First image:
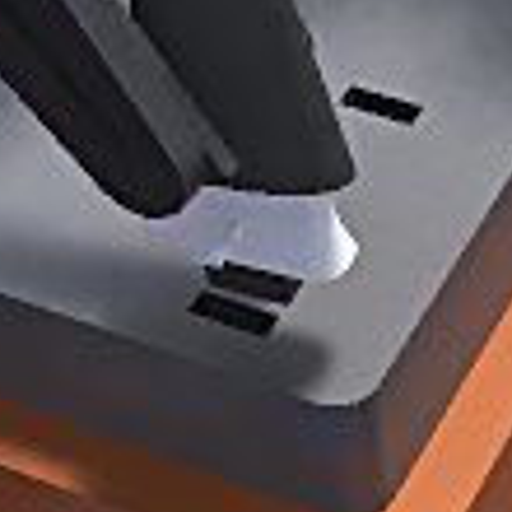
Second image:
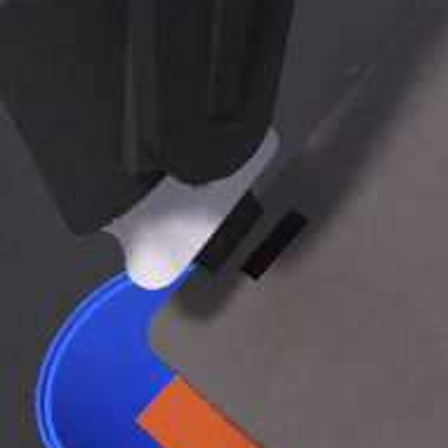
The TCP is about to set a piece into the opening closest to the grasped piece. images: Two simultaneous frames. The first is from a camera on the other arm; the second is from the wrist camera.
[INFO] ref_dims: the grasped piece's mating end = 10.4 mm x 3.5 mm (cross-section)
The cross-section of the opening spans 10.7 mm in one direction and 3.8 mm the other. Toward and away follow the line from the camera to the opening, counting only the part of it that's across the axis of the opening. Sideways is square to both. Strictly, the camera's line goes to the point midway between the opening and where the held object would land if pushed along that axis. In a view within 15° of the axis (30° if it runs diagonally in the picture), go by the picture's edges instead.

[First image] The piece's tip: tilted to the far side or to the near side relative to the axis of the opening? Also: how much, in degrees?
Near side, 2°

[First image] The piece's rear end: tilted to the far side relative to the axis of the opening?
Yes

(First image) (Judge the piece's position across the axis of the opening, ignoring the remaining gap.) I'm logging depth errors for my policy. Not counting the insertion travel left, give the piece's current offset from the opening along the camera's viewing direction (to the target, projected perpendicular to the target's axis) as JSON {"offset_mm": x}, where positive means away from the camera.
{"offset_mm": -2.5}

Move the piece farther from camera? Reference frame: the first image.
Yes

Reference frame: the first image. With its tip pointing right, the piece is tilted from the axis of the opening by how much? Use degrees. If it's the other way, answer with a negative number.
-1

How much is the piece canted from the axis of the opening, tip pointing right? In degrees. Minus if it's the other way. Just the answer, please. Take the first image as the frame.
-1

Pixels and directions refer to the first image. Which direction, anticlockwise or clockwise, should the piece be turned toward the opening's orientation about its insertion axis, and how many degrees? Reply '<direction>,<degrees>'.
clockwise,5

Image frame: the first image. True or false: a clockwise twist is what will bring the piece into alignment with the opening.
True

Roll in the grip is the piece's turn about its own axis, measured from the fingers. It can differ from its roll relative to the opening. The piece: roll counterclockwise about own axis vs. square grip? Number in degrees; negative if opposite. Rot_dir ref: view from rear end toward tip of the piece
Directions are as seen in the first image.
+9

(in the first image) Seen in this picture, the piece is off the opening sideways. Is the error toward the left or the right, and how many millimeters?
Toward the right, 3.1 mm

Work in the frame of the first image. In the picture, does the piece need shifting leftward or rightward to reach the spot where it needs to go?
It needs shifting leftward.
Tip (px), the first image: [255, 286]
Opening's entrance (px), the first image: [233, 313]
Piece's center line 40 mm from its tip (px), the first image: [217, 22]
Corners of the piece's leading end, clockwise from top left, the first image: [222, 266], [300, 286], [288, 306], [210, 286]
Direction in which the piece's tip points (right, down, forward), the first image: [0.00, 0.73, 0.68]
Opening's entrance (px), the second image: [274, 244]
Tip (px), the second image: [231, 238]
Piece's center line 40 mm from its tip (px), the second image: [68, 31]
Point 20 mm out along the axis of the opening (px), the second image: [205, 154]
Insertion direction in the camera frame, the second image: [0.54, 0.64, 0.55]
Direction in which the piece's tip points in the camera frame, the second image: [0.52, 0.63, 0.58]
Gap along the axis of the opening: 6.8 mm
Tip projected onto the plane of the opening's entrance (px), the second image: [253, 266]
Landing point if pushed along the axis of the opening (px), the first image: [262, 324]
